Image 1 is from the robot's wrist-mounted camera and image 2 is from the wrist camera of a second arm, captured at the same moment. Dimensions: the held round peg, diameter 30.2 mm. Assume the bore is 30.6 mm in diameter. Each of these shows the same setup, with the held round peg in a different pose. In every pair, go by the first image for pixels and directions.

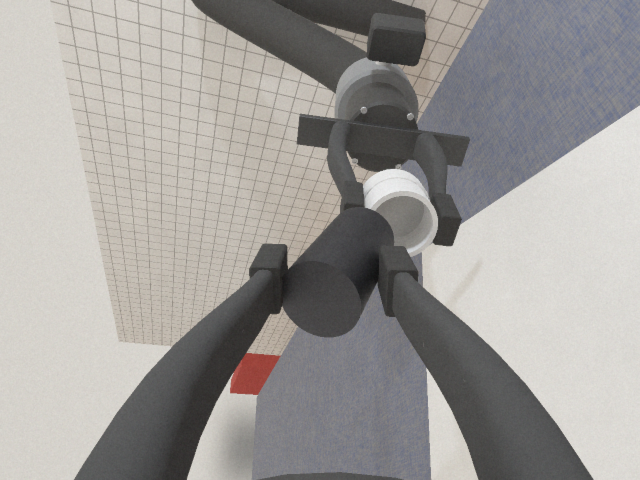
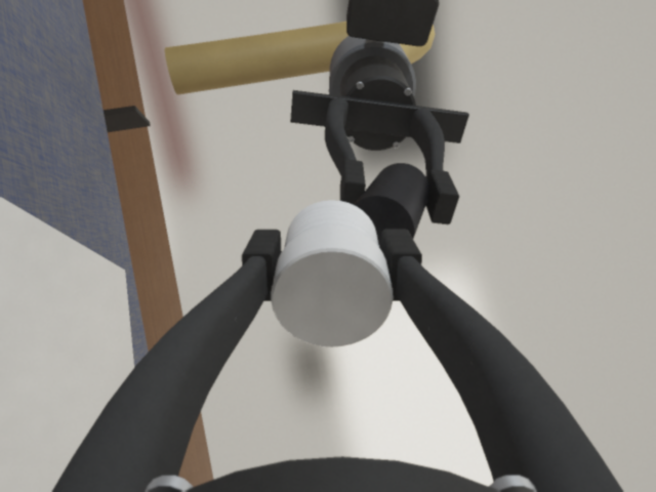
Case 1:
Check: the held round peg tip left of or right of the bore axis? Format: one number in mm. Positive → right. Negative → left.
-20
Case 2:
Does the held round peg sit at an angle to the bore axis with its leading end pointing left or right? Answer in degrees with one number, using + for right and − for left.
18

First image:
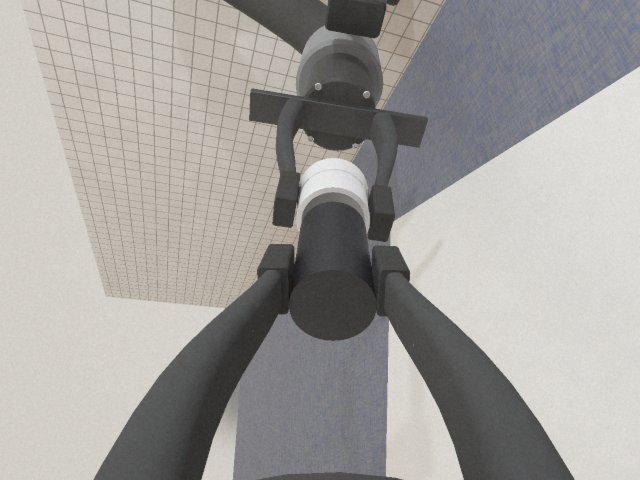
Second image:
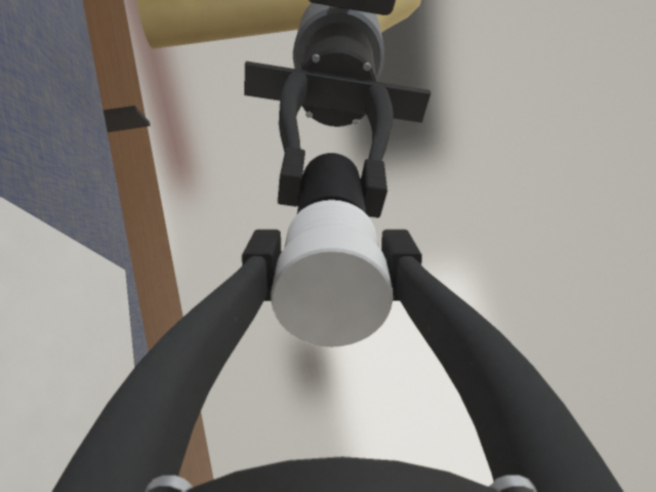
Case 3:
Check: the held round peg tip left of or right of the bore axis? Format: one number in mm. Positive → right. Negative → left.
0
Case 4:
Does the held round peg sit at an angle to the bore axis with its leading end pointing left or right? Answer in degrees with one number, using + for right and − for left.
0
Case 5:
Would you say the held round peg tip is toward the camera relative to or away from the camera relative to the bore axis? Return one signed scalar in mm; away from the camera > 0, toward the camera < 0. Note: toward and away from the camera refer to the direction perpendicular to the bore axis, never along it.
0

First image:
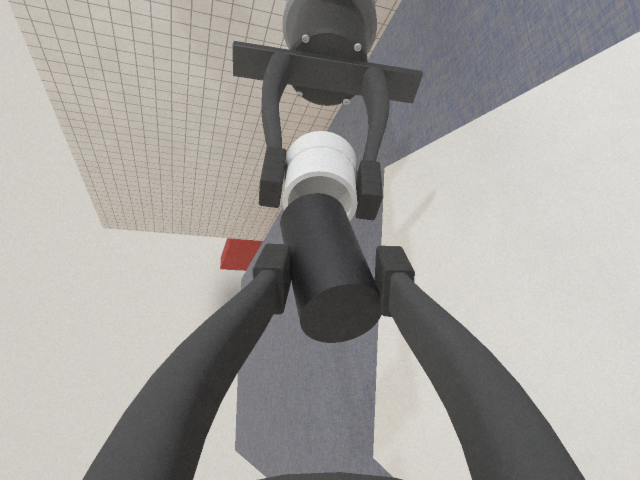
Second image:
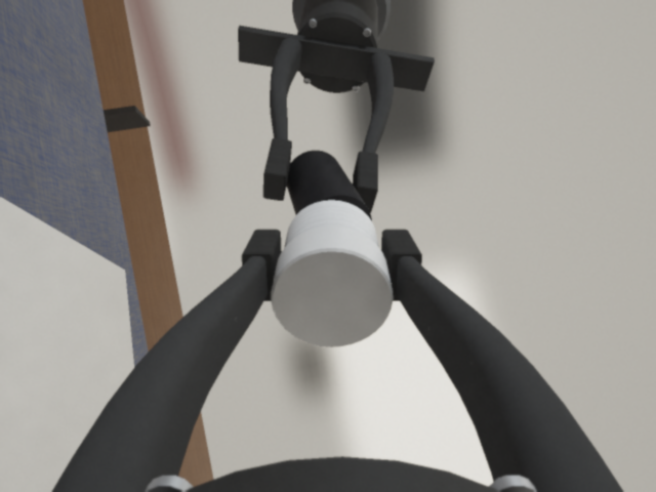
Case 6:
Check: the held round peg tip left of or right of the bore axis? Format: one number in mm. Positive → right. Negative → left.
-3
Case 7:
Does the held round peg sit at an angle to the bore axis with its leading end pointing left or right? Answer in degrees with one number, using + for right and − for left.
-12
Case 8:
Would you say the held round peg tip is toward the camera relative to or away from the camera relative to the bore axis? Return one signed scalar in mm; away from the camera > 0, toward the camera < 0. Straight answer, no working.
1
